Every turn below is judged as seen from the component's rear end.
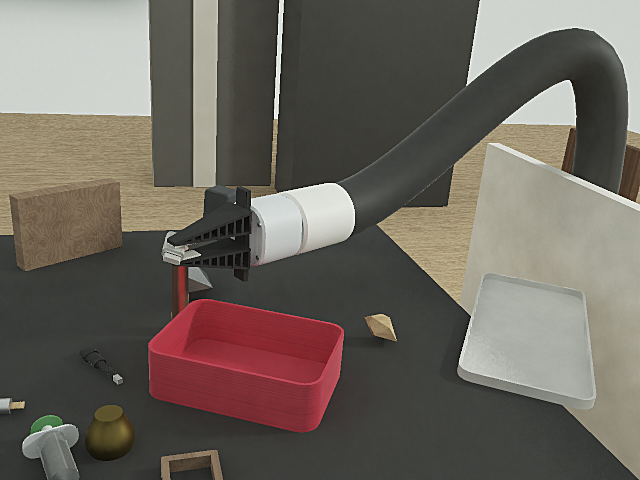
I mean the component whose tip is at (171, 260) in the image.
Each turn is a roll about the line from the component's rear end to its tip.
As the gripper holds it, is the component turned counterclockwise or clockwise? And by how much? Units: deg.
Counterclockwise, 19°
